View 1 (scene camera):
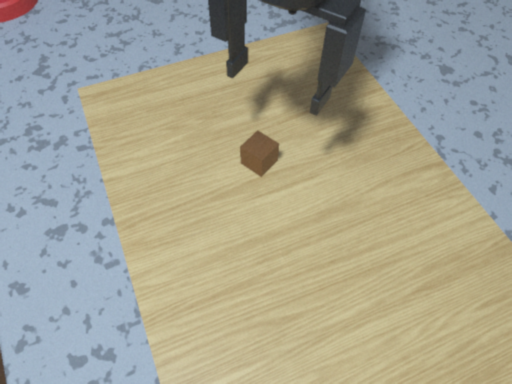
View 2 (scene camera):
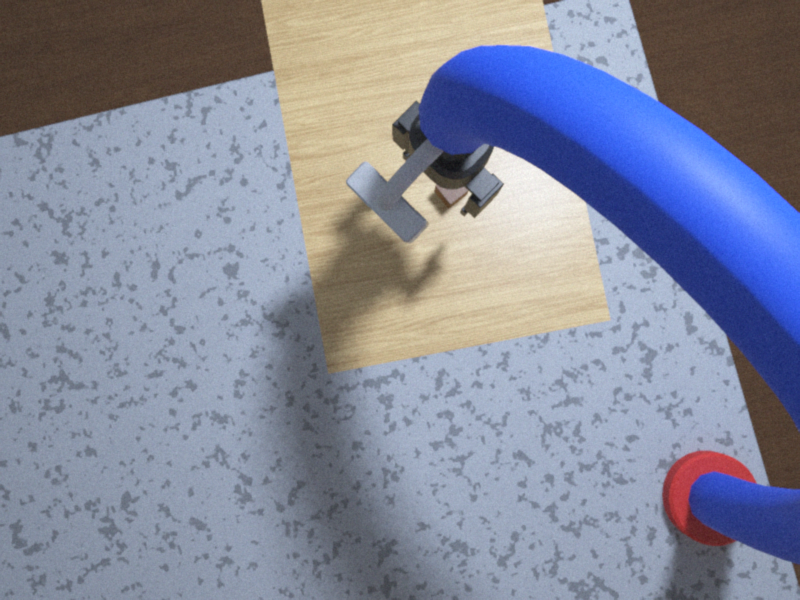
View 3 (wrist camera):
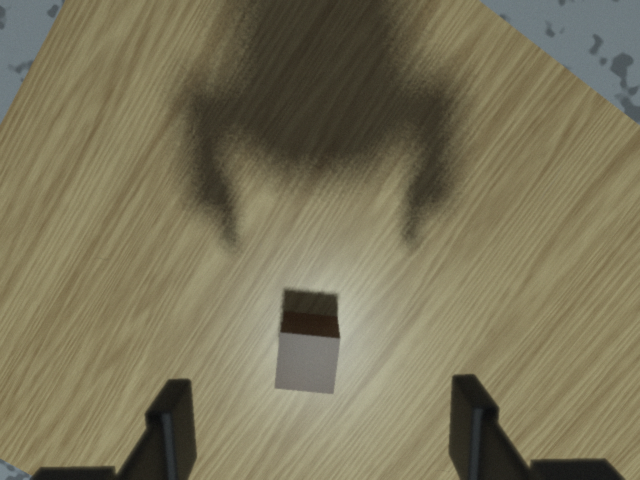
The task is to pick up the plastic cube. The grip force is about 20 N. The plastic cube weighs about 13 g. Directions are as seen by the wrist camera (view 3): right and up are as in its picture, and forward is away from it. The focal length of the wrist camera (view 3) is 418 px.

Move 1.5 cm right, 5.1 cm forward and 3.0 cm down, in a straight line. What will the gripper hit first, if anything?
Nothing

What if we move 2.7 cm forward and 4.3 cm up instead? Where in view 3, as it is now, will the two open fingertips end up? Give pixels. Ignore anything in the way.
(219, 251) and (424, 247)

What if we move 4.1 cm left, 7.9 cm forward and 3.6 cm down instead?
(156, 423) and (304, 421)

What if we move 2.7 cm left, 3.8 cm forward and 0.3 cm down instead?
(151, 381) and (340, 378)

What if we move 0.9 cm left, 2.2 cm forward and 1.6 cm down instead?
(188, 438) and (399, 435)
